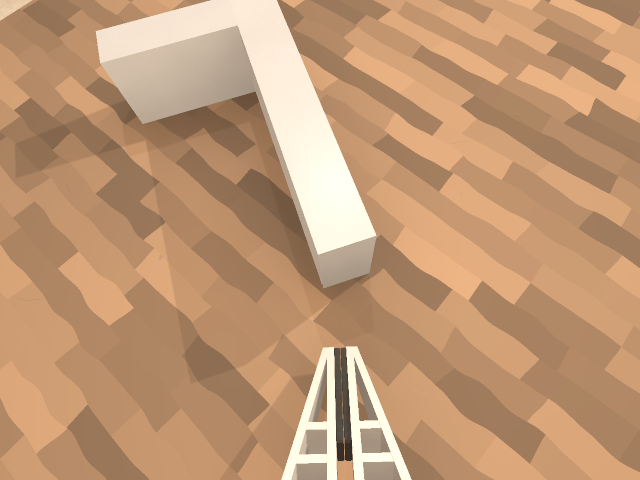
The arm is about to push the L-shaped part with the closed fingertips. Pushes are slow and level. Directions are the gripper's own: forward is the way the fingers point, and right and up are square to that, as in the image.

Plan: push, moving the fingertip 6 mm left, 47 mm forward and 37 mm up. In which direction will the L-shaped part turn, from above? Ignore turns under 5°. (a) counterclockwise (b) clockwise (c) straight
a

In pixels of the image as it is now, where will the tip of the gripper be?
(318, 196)

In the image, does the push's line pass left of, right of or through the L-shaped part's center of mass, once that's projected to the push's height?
Right of it
